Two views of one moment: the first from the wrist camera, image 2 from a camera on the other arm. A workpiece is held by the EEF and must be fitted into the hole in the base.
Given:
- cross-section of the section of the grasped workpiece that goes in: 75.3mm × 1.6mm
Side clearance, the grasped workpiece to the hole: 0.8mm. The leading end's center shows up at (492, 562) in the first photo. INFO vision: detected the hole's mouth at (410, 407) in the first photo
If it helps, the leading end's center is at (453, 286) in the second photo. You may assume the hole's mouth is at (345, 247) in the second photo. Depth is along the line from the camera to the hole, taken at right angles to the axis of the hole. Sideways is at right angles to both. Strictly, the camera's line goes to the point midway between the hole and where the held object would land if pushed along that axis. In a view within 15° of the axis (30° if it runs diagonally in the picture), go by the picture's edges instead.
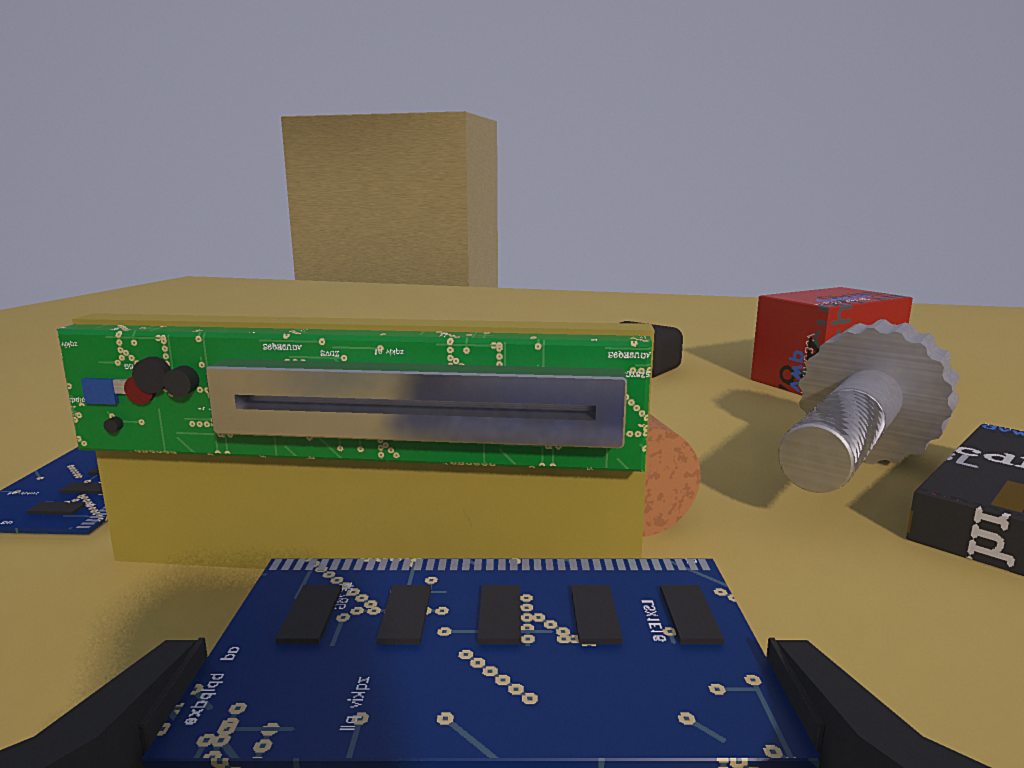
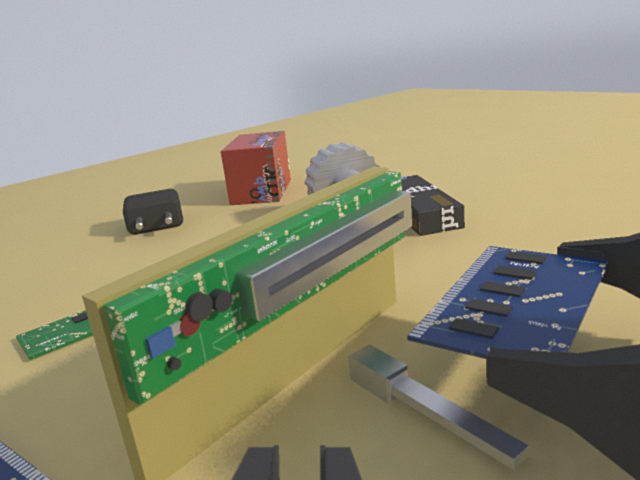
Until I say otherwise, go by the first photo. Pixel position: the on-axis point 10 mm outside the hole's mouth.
(398, 423)
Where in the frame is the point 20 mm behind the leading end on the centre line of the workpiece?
(488, 634)
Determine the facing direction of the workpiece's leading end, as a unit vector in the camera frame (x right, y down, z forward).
[0.00, -0.27, 0.96]
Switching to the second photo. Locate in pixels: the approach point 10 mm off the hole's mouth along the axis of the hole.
(368, 252)
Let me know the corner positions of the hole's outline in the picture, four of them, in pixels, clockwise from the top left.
(268, 287), (403, 210), (403, 217), (269, 296)
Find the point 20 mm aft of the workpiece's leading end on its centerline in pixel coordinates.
(510, 296)
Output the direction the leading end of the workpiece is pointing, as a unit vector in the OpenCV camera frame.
[-0.82, -0.12, 0.56]
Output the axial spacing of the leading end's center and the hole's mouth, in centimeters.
3.06
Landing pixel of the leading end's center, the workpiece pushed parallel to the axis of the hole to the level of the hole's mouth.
(381, 269)
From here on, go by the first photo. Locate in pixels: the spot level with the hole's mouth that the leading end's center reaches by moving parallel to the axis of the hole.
(510, 487)
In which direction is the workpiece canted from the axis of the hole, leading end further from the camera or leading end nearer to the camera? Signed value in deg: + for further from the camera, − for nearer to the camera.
3
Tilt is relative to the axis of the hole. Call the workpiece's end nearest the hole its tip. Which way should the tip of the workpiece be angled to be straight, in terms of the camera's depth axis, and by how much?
Toward the camera, 3°
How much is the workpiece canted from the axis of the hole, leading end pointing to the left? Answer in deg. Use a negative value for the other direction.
5
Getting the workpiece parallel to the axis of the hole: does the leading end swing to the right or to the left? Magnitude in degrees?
5° right
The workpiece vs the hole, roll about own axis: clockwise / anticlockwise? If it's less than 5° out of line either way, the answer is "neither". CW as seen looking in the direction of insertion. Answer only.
neither
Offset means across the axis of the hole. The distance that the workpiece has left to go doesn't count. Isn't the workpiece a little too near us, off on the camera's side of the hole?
No
